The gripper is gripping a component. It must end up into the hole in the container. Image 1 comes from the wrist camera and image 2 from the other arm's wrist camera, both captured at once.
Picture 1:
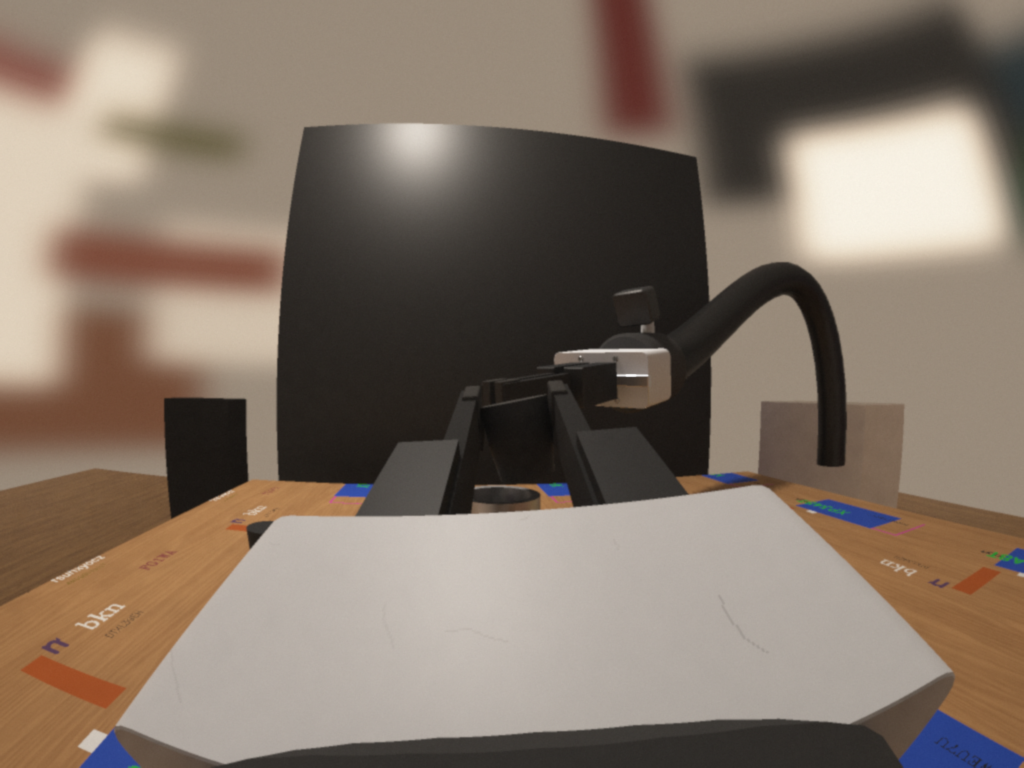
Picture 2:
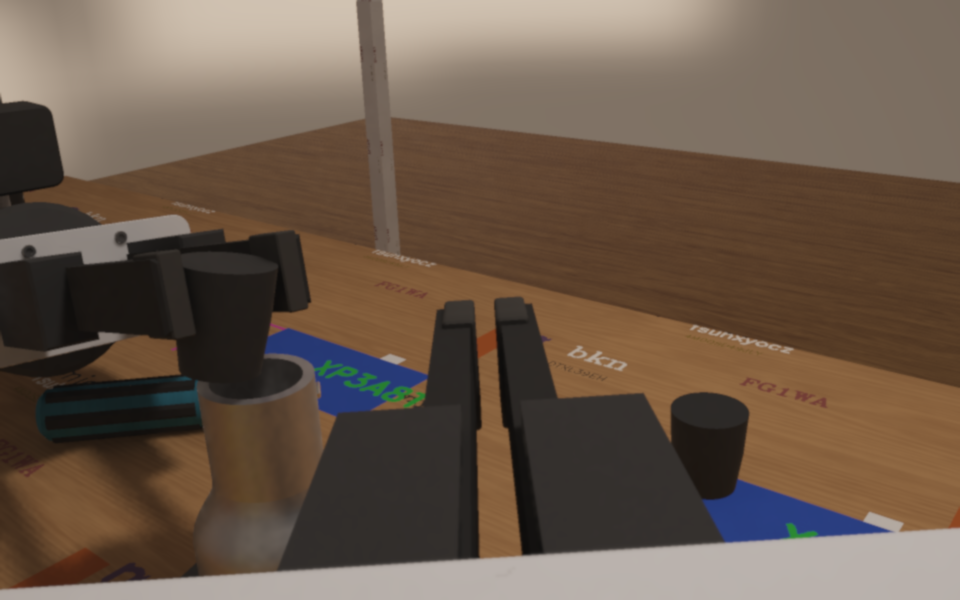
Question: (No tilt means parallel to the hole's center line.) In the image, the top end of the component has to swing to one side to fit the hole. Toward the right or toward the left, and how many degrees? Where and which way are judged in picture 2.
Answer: Toward the left, 11°
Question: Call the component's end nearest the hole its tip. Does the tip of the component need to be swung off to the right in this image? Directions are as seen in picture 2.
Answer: Yes.
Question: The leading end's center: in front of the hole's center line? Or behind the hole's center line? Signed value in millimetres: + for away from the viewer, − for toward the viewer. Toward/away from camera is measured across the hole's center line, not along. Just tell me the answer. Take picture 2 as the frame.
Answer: -7.4
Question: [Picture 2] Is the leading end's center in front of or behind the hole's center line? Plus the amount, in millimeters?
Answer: 7.4 mm in front
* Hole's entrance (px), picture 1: (498, 494)
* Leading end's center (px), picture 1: (527, 475)
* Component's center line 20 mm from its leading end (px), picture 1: (518, 429)
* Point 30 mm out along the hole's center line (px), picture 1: (499, 422)
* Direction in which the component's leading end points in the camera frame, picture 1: [0.19, 0.98, -0.01]
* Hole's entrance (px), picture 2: (256, 377)
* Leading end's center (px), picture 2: (220, 369)
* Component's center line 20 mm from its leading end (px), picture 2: (223, 303)
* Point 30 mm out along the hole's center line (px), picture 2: (243, 285)
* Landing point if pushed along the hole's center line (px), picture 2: (223, 393)
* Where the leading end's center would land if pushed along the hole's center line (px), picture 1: (527, 493)
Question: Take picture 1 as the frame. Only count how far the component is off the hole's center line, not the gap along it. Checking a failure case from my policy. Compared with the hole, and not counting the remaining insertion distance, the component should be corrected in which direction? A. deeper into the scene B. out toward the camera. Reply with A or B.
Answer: B
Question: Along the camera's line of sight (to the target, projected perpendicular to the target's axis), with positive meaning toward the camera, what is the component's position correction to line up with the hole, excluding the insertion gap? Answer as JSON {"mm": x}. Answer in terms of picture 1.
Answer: {"mm": 2.5}
